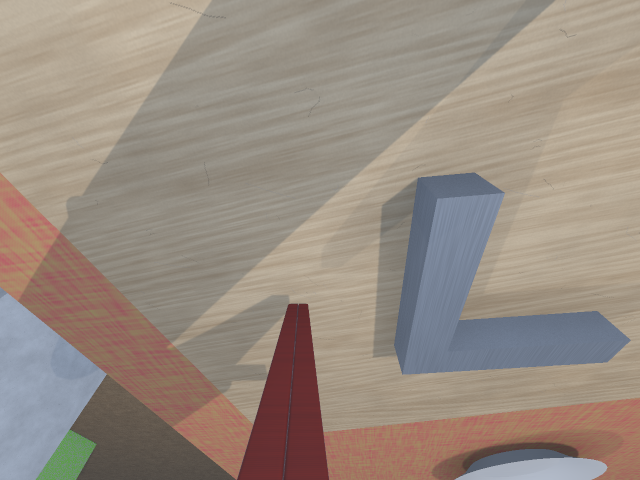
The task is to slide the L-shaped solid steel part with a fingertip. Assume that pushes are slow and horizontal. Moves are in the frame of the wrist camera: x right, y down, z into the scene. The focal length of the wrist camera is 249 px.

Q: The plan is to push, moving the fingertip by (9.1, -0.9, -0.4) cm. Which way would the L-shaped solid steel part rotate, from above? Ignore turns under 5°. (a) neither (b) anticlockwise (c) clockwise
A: c

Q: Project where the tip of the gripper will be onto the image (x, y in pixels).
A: (466, 296)

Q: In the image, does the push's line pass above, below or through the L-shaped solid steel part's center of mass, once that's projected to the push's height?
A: Above it

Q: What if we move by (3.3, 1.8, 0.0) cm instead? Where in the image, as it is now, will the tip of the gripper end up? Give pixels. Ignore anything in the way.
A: (357, 342)

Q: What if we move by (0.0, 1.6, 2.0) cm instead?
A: (301, 325)

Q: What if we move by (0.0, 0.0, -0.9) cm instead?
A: (297, 314)

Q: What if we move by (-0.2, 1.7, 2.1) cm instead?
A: (298, 327)
